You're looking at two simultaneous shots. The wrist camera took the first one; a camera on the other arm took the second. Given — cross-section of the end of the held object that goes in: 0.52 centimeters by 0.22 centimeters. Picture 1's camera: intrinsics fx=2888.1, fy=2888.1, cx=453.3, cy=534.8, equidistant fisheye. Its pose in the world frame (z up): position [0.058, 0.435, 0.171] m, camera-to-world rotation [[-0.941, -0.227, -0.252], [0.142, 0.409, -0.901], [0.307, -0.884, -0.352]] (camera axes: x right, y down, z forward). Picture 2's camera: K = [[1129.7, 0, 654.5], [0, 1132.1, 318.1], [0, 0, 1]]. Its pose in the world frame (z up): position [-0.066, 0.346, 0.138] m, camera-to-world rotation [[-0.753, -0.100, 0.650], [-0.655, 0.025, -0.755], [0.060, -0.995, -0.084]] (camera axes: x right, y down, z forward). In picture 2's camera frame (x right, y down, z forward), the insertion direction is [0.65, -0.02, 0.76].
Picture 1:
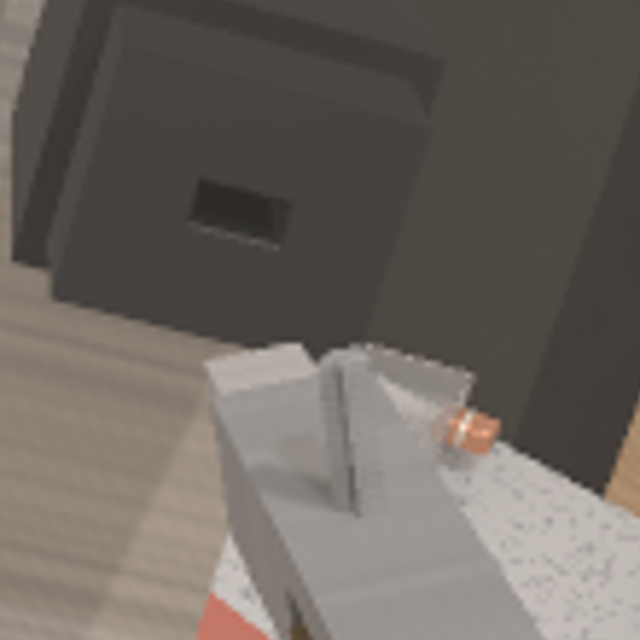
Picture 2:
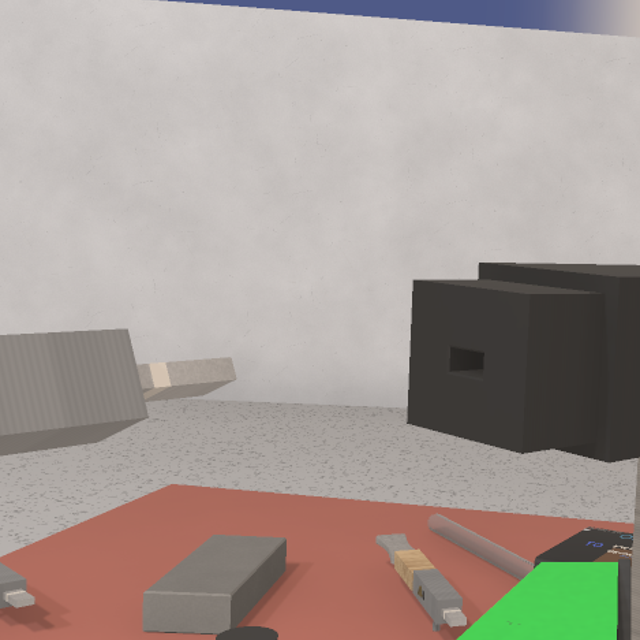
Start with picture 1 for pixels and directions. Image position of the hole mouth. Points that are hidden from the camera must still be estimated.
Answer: [240, 214]
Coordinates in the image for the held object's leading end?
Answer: [253, 368]
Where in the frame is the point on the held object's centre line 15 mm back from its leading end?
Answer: [320, 489]
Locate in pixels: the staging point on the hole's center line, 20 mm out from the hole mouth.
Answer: [267, 324]
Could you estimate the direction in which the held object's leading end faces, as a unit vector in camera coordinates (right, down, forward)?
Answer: [-0.27, -0.44, 0.86]
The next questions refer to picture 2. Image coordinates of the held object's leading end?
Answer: [218, 376]
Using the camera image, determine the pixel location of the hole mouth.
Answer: [464, 362]
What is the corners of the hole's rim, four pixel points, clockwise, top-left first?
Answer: [448, 346], [482, 353], [481, 378], [447, 371]
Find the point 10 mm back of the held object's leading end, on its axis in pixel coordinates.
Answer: [116, 386]
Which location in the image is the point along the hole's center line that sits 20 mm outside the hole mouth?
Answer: [303, 373]
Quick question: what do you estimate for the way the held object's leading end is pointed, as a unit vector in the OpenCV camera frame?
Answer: [0.54, -0.04, 0.84]
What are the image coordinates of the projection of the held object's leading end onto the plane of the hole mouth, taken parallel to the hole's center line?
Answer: [456, 360]
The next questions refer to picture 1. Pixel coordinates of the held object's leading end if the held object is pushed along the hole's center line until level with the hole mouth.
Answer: [218, 207]
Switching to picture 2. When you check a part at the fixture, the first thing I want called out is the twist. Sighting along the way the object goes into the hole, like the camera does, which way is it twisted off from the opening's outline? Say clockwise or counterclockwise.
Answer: counterclockwise
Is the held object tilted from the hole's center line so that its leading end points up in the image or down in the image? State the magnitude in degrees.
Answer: 1° up
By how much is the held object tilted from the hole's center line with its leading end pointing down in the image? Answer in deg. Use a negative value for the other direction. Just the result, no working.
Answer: -1
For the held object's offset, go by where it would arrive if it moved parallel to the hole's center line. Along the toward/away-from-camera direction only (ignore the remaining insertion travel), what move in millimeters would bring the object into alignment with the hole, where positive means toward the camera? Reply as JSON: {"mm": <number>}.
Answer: {"mm": 1.4}
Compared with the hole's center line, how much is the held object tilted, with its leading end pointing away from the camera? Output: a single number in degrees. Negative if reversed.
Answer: +8
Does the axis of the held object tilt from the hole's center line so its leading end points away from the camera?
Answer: yes
